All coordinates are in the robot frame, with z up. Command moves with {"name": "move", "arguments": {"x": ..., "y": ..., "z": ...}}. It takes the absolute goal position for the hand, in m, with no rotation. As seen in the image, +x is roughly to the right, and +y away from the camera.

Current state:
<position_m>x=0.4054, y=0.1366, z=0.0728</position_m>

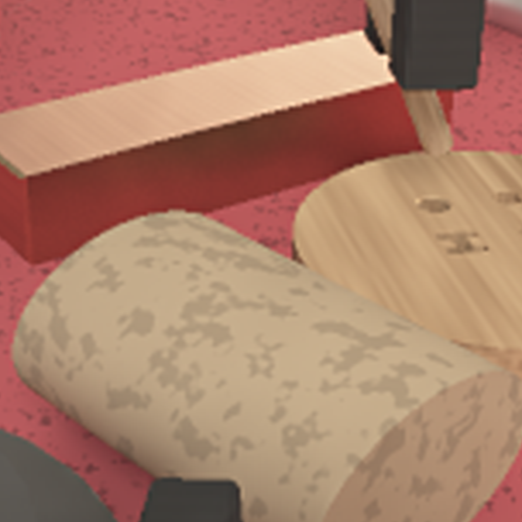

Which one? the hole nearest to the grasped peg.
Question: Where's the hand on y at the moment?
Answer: 0.1366 m
